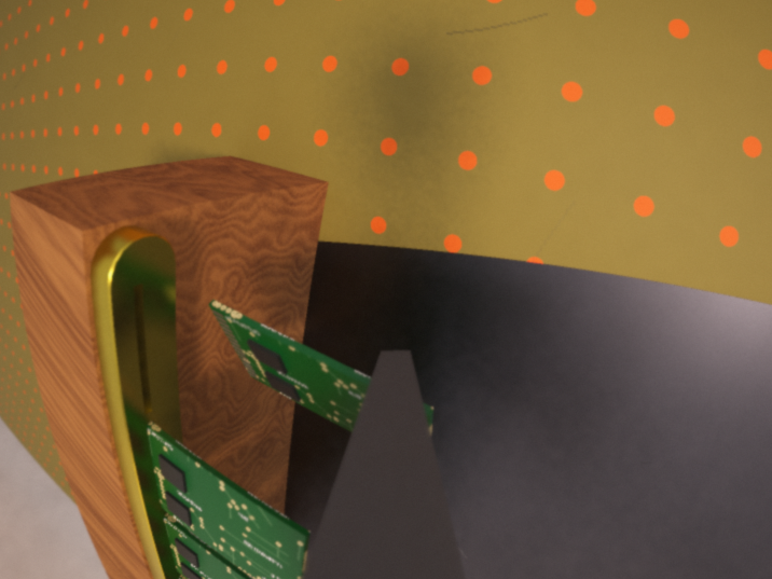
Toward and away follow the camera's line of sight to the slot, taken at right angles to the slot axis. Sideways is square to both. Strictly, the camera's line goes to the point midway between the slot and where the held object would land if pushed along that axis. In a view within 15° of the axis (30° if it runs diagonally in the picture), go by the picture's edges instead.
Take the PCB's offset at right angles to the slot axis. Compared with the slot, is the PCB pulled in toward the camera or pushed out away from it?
Pushed out
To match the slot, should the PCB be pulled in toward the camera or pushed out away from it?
Pulled in
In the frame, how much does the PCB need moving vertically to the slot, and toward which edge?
13.4 mm, toward the bottom edge
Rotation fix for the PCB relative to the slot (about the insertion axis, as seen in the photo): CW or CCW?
CW
